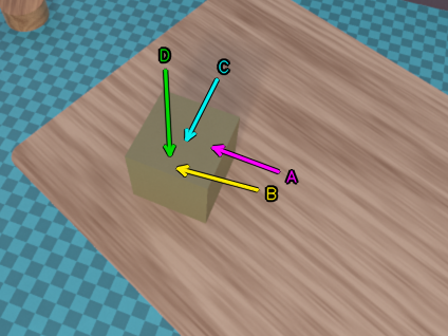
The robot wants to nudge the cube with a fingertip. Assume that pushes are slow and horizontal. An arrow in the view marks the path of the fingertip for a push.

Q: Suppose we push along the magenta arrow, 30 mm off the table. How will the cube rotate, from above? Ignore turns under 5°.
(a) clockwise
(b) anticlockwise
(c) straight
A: b
